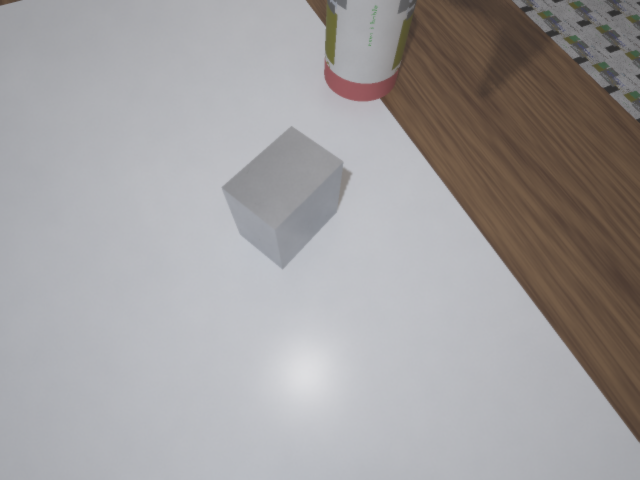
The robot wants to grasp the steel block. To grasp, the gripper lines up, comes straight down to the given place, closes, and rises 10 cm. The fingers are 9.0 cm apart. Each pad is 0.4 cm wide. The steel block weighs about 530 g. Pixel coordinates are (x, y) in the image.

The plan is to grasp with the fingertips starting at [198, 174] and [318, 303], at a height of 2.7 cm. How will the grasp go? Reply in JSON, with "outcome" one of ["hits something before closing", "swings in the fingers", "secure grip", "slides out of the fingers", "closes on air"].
{"outcome": "slides out of the fingers"}
